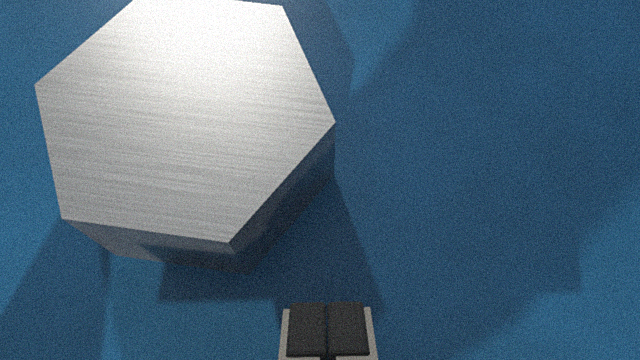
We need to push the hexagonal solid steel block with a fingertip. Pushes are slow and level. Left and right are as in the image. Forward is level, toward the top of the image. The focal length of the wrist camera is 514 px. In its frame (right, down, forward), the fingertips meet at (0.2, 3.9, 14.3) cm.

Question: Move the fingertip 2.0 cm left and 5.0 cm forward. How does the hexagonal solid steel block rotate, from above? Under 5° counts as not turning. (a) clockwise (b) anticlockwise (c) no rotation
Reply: b
